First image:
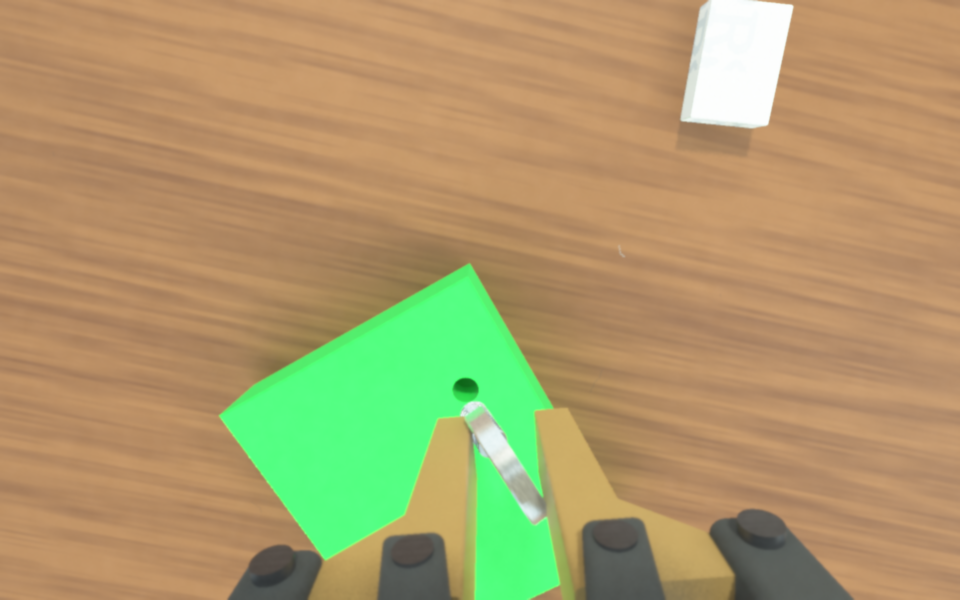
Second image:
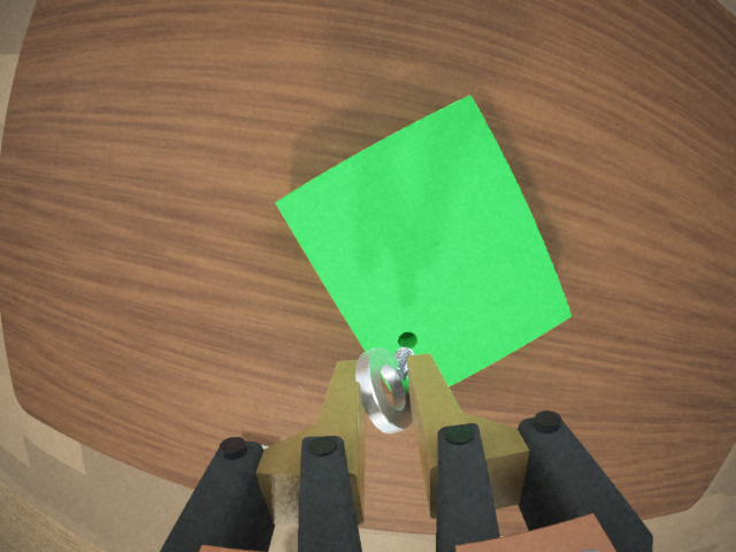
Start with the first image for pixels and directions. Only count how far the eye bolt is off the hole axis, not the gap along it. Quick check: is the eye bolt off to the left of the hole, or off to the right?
It's off to the right.

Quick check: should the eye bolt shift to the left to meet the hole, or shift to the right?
It should shift to the left.

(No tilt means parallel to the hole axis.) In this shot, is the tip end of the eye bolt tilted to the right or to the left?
It's tilted to the left.

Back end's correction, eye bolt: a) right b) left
b

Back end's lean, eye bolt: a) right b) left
a
